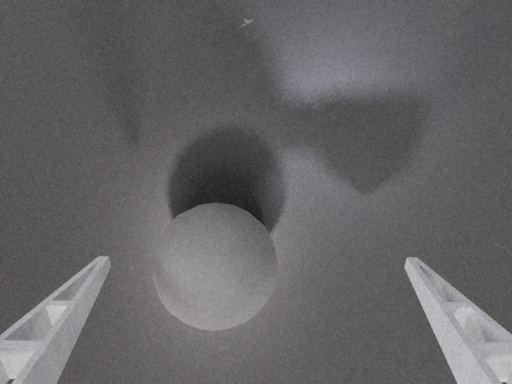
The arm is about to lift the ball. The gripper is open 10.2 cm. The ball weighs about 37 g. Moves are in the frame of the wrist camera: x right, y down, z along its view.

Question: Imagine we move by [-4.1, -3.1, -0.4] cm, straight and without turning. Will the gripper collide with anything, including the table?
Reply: No.

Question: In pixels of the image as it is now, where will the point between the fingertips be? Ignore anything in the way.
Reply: [136, 171]

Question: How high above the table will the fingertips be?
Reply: 3.0 cm
